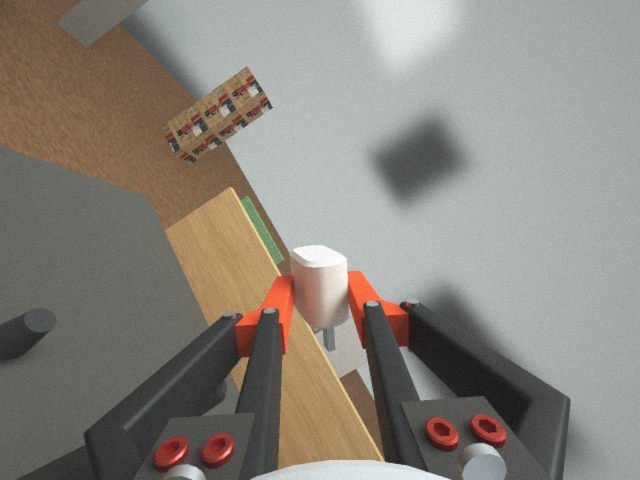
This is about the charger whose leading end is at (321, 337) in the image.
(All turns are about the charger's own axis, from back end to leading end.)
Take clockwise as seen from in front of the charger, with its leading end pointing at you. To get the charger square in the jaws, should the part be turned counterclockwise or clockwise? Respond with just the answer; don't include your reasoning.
counterclockwise
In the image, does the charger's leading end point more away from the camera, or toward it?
away
